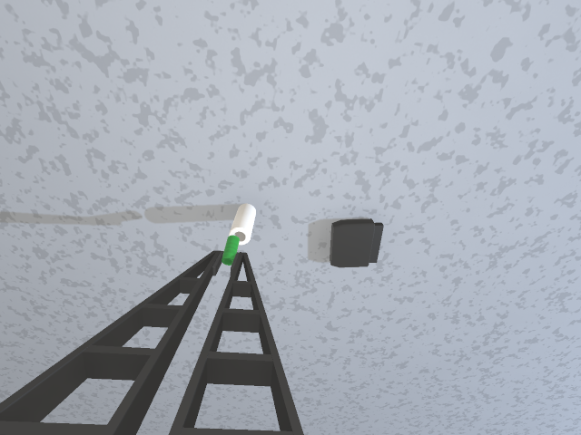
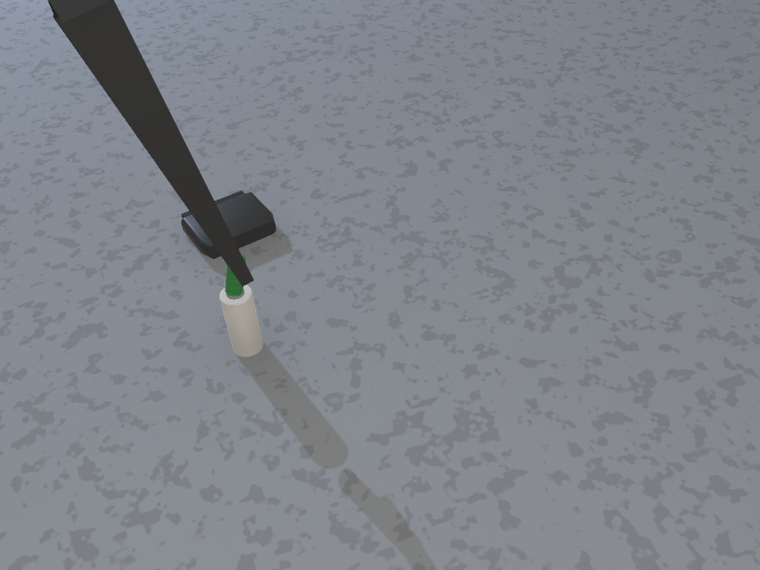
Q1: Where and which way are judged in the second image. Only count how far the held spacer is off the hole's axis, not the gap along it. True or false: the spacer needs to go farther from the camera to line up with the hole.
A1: True
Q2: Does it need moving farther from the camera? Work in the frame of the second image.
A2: Yes.
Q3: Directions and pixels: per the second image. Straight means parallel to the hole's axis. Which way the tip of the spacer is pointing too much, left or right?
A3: It points too much to the left.
